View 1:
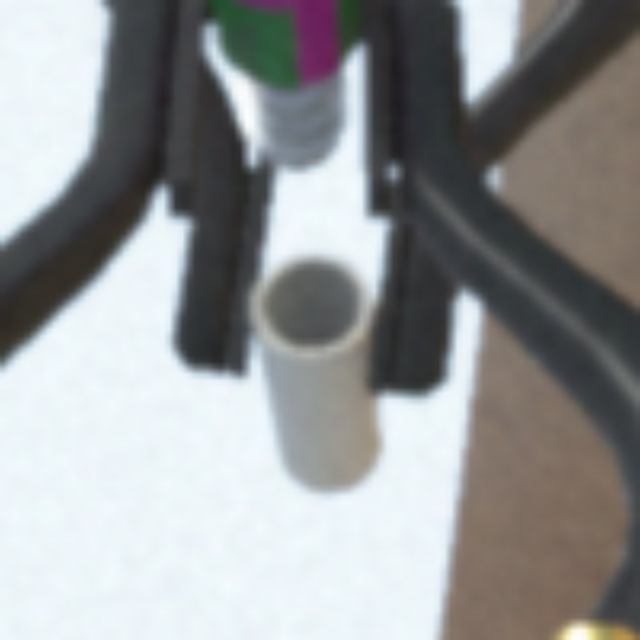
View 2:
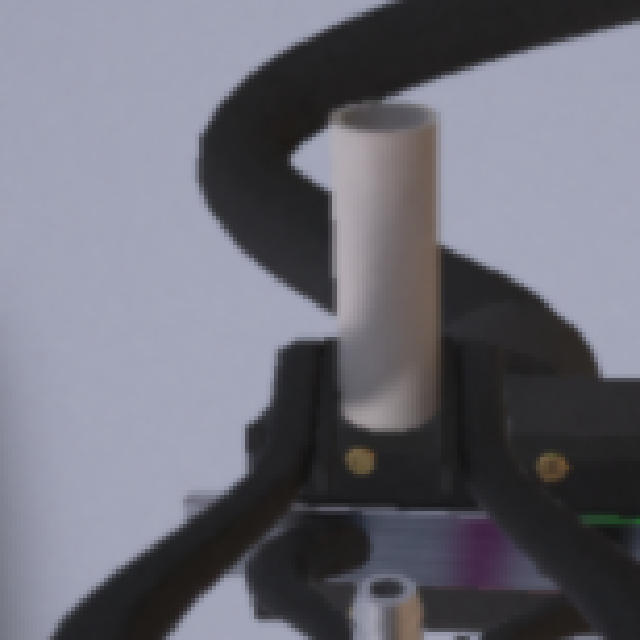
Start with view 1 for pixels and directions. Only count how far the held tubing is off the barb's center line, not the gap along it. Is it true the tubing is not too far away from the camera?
Yes
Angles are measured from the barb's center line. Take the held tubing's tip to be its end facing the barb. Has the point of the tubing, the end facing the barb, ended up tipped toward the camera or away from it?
Toward the camera
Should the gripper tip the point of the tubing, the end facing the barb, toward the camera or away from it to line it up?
Away from it
